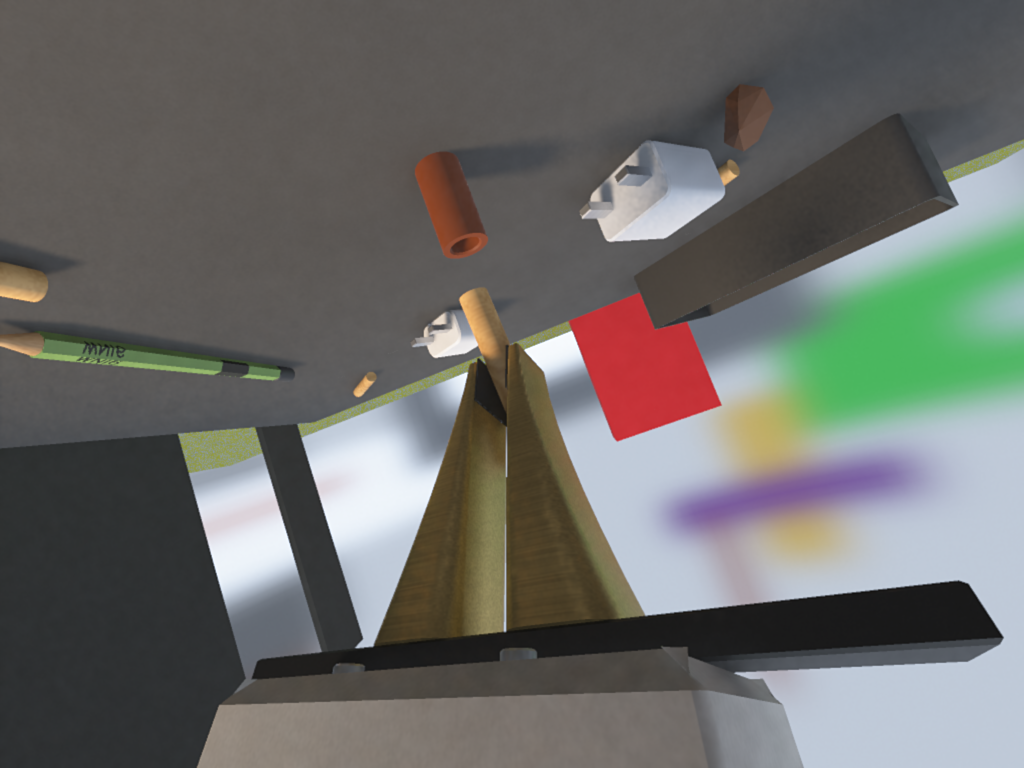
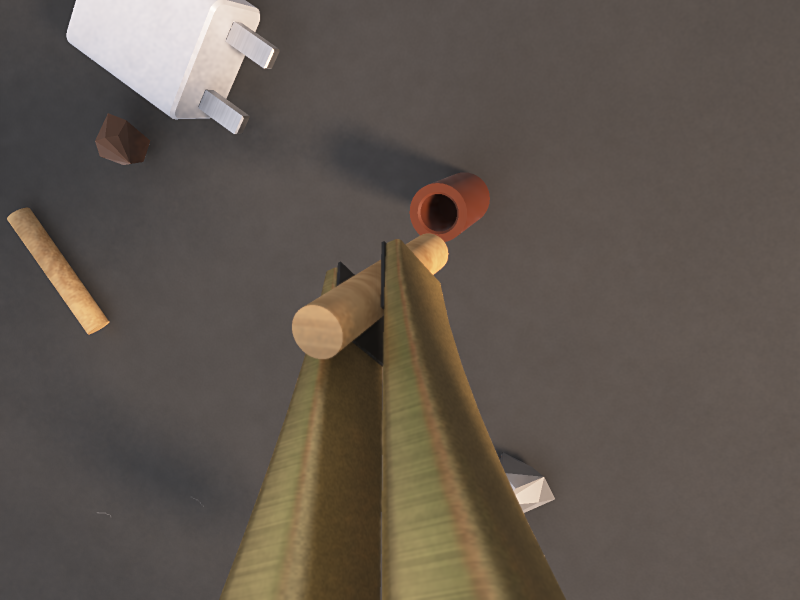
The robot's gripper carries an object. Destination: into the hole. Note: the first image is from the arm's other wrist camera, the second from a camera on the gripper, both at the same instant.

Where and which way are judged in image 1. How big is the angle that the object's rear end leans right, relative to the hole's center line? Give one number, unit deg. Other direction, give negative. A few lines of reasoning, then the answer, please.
Leading end at x=473, y=295
20 mm back along its center line: x=498, y=353
If it were straight, that would be at x=495, y=355
The difference has a component of 3.2 px right
At about 3.31 px/mm, that's 3.2 / 3.31 = 1.0 mm
Its rear end leans asin(1.0 / 20) = 3° that way, so its leading end points left
So: +3
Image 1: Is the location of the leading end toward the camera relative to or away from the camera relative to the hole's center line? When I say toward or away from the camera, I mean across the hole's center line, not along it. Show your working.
Image 1: leading end at x=473, y=295, hole at x=465, y=246
Image 2: leading end at x=429, y=252, hole at x=437, y=213
Let g be the gap along the axis, d the offset away from image 1's camera, and s the offset to the right in image 1
s ≈ -3.1 mm
In image 1 it looks 14.0 mm out along the axis: 0.91 g + 0.42 d + 0.01 s = 14.0
In image 2 it looks 7.0 mm across the axis (down is positive): -0.87 d - 0.49 s = 7.0
Solving: g = 18.3 mm, d = -6.3 mm
So: Toward
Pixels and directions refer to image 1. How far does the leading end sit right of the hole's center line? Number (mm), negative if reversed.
-3.1
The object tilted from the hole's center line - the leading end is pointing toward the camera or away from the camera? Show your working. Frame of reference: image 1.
If it were straight, the object would be seen about 71° from end-on
It's seen about 70° from end-on
Its rear end leans 71 - 70 = 1° toward the camera, so its leading end points away from the camera
So: Away
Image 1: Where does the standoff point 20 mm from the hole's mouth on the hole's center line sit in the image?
x=486, y=302
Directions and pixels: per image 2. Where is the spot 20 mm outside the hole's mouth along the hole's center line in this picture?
x=414, y=226
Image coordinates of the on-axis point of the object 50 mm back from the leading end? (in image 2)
x=328, y=324
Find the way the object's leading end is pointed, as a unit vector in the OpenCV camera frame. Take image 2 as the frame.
[0.38, -0.30, 0.87]
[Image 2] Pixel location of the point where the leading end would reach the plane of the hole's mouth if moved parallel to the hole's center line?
x=449, y=237
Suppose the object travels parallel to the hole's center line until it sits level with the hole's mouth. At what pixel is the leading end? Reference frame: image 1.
x=453, y=241
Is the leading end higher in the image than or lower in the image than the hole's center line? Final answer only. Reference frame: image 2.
Lower
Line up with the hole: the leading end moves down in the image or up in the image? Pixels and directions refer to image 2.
Up
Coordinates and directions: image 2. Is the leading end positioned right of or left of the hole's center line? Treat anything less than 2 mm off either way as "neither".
Right
